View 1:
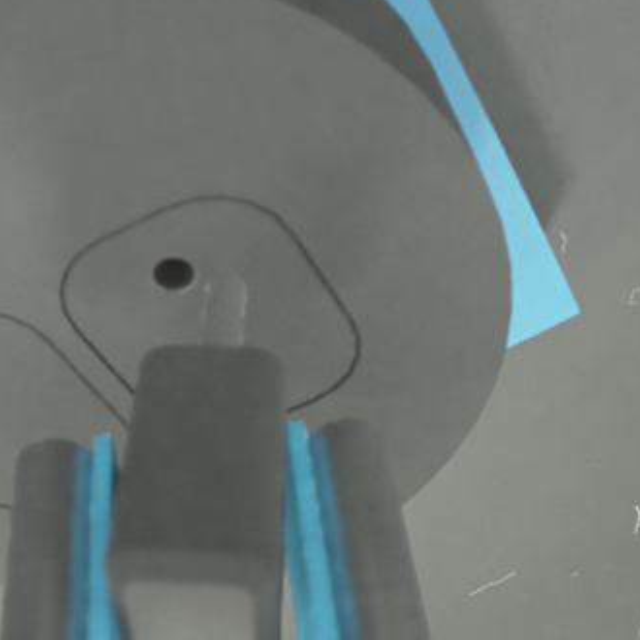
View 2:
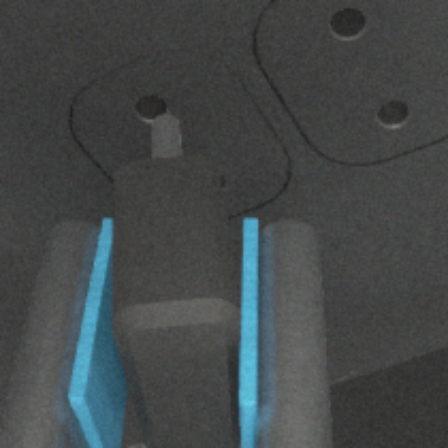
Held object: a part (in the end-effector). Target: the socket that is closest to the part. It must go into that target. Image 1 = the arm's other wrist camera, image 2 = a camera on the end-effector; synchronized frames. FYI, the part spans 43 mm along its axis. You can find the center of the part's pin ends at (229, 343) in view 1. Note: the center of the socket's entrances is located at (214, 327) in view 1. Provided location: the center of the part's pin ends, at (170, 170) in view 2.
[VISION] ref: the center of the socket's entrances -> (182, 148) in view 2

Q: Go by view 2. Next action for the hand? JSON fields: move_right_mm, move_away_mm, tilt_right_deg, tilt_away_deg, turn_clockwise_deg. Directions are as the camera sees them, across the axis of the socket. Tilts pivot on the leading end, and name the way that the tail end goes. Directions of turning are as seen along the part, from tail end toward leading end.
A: {"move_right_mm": 1.6, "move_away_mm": -1.3, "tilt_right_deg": -6, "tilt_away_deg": 3, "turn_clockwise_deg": -27}
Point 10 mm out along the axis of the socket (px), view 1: (217, 384)
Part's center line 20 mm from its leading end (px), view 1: (217, 476)
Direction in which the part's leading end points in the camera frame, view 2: [-0.15, -0.72, 0.68]
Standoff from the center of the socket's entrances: 4.1 mm
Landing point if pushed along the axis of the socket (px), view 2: (172, 153)
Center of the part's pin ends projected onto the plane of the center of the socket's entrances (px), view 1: (228, 320)
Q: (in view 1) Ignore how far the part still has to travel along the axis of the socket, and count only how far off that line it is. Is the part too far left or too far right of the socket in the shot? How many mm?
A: Right, 1.8 mm
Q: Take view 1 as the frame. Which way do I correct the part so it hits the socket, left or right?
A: left
